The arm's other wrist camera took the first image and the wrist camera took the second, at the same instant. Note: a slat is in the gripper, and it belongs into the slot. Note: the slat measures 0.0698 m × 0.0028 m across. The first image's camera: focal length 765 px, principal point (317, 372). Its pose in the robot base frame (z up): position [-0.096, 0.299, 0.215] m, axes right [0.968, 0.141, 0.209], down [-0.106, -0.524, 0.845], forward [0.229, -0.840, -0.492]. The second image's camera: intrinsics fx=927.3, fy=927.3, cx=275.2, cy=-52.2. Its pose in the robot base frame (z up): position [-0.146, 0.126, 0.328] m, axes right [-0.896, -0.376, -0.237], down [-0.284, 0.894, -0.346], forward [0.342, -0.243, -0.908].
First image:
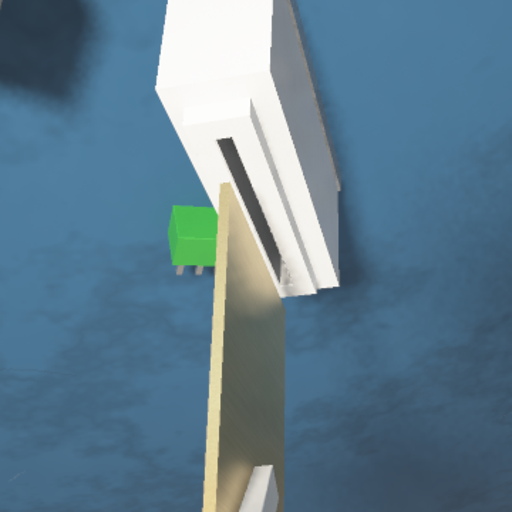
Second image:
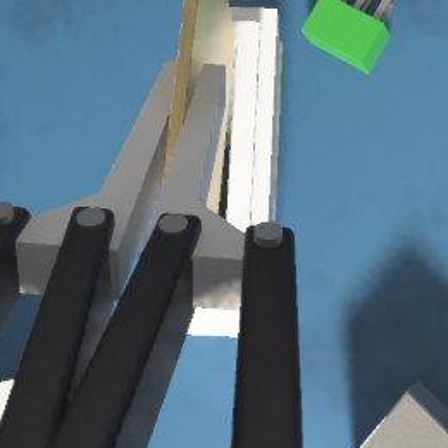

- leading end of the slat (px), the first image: (257, 254)
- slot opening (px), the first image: (259, 222)
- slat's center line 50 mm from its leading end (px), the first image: (253, 408)
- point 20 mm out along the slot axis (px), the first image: (256, 275)
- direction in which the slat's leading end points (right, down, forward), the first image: [-0.01, -0.91, 0.41]
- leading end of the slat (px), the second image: (219, 152)
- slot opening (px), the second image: (222, 157)
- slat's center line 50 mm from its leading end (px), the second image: (203, 111)
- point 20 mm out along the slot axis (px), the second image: (217, 147)
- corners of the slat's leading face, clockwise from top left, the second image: (226, 38), (235, 39), (211, 279), (201, 279)
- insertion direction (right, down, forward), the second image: [0.02, 0.35, 0.94]
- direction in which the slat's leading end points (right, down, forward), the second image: [0.02, 0.40, 0.92]
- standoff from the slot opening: 12.7 mm
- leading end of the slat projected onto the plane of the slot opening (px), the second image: (222, 158)
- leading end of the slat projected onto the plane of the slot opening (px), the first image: (258, 221)
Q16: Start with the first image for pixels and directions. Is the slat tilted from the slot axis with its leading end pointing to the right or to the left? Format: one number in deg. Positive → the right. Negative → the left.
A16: -1
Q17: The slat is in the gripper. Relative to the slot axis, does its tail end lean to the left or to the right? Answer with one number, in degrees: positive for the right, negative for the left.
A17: 1
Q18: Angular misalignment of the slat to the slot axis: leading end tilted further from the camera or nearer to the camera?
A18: nearer
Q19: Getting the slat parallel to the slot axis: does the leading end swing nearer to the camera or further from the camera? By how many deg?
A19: further, 3°
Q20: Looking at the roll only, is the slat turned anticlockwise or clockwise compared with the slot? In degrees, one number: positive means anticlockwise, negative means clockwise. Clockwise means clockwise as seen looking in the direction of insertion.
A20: -2
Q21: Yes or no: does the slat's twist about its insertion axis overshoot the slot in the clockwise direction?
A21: Yes
